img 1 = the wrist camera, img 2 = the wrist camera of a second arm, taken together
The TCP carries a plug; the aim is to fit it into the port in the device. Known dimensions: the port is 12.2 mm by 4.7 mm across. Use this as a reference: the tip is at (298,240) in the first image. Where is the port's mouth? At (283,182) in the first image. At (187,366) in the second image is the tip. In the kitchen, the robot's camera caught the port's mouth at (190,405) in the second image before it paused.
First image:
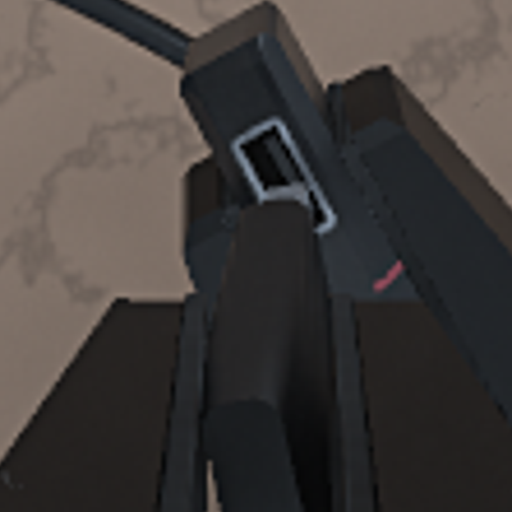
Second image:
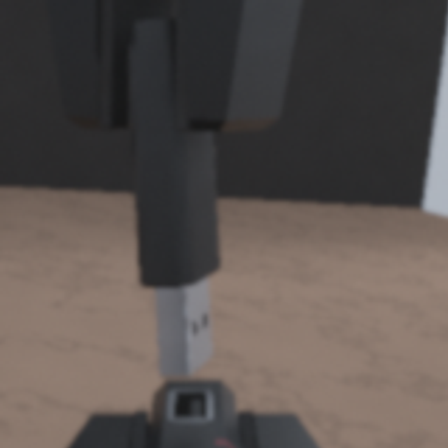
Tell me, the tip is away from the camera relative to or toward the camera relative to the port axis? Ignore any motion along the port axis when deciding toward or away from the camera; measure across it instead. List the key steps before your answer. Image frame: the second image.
The second image: tip at (187,366), port at (190,405)
The first image: tip at (298,240), port at (283,182)
Let g be the gap along the axis, d the offset away from the second image's camera, and s the offset to the right in the second image
s ≈ -0.5 mm
In the second image it looks 5.0 mm out along the axis: 0.96 g + 0.29 d = 5.0
In the first image it looks 5.8 mm out along the axis: 0.35 g - 0.81 d - 0.46 s = 5.8
Solving: g = 6.4 mm, d = -4.1 mm
Final answer: Toward

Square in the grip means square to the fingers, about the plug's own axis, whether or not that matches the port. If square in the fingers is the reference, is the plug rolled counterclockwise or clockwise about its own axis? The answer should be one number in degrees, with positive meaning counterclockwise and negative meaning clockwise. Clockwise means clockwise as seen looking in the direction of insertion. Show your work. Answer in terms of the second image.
Across its tip, its midline runs from (171,366) to (202,366)
Square in the fingers, that would run from (173,365) to (201,367)
So it's rolled about 13° counterclockwise
Final answer: 13

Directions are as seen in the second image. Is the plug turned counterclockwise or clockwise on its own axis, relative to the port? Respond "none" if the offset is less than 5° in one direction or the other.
Clockwise

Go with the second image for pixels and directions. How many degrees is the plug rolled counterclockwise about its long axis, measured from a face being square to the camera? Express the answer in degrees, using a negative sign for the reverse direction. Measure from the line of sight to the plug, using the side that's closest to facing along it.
-17

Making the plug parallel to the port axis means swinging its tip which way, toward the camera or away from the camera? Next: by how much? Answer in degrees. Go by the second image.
2° away

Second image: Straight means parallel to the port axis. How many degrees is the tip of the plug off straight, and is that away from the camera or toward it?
2°, toward the camera
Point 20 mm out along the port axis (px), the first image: (283,259)
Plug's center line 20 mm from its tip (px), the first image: (284,326)
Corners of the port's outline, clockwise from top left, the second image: (174,392), (206,392), (207,419), (173,419)
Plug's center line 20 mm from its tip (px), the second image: (178,220)
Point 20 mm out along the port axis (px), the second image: (190,261)
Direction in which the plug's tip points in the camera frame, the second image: [0.06, 0.98, -0.16]
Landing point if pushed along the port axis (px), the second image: (187,414)
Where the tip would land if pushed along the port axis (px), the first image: (297,216)

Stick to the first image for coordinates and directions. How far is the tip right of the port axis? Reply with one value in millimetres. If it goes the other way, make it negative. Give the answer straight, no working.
1.5
